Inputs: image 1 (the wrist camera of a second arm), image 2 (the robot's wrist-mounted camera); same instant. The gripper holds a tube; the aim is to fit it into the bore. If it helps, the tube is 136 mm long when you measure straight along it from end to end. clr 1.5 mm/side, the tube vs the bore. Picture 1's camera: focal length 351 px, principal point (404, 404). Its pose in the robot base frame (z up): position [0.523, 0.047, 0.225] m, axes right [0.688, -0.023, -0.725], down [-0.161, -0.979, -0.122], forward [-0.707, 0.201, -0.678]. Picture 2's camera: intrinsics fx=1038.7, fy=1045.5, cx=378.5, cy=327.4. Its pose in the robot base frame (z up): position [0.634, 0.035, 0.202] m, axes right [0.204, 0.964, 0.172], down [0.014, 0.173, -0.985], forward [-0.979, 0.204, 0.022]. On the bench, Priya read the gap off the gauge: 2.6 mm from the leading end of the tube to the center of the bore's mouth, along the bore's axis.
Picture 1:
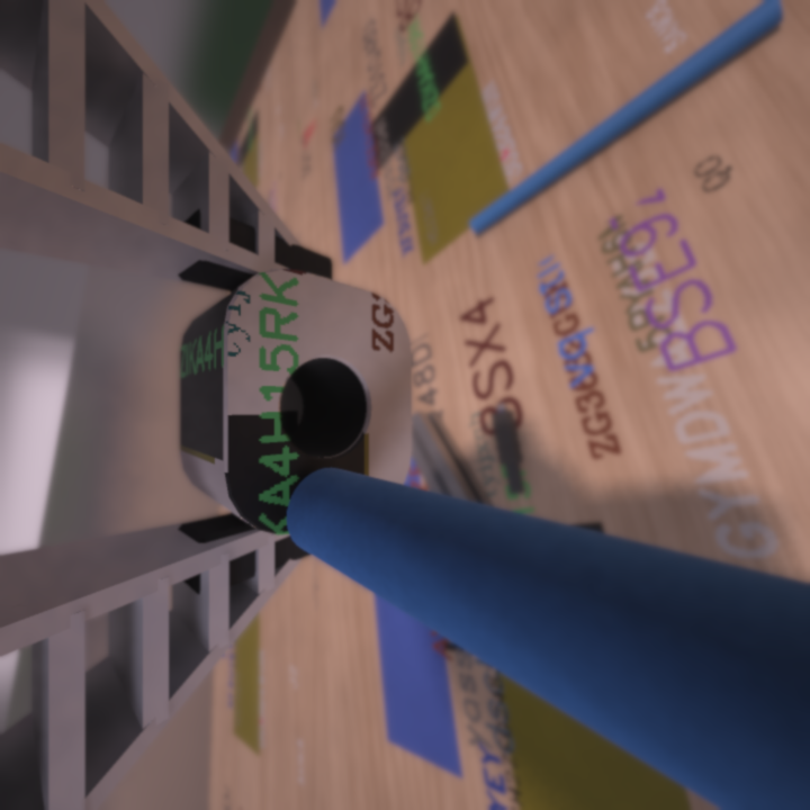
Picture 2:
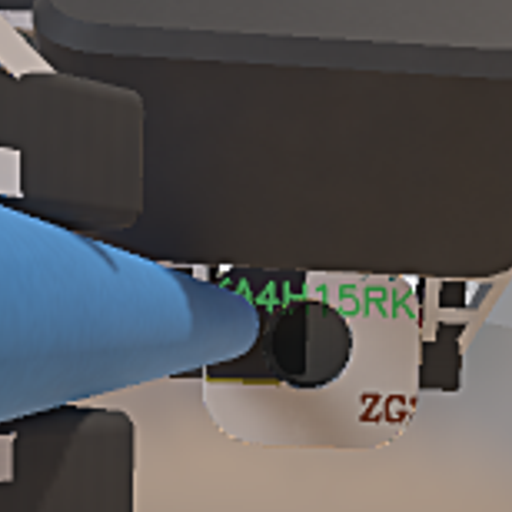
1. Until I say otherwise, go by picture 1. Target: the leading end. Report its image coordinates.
(326, 509)
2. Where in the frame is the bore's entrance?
(329, 407)
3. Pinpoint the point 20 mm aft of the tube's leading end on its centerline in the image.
(465, 566)
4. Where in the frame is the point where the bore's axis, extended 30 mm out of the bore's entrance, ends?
(577, 410)
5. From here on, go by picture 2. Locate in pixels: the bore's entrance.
(307, 344)
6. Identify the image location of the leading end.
(224, 324)
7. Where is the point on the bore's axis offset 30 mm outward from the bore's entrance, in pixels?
(301, 346)
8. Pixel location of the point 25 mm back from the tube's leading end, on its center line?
(201, 323)
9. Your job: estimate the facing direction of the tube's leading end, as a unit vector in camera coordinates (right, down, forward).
[-0.04, 0.00, 1.00]
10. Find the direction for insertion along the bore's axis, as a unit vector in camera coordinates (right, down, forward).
[-0.04, 0.01, 1.00]
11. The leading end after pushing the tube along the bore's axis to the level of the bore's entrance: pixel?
(226, 325)
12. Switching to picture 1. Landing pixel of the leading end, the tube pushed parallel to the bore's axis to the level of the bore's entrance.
(314, 504)
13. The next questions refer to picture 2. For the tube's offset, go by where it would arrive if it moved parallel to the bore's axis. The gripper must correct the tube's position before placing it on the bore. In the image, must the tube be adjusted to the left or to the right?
To the right
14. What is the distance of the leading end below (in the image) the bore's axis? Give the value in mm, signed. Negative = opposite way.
-2.7
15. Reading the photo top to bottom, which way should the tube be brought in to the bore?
Toward the bottom
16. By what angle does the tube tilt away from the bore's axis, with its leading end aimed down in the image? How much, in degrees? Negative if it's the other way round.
0
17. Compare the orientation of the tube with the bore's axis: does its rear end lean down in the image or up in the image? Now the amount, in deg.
0 degrees
